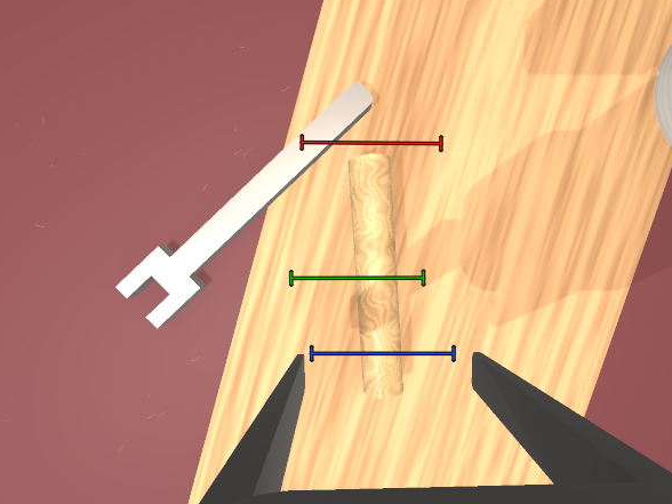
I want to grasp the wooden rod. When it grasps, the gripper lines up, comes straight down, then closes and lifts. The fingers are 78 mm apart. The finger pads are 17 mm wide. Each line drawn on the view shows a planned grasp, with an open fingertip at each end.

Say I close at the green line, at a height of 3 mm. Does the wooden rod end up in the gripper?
Yes.
